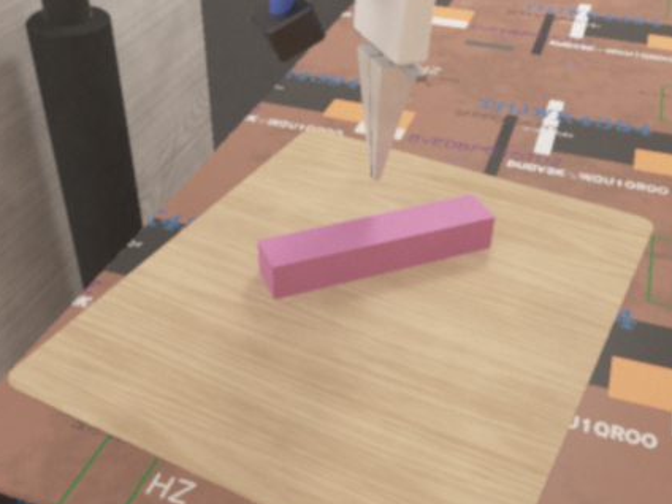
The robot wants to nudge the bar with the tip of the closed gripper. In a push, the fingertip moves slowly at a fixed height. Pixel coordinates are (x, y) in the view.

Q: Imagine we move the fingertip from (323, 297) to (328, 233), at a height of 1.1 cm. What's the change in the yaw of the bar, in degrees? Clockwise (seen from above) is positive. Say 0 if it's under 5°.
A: 32
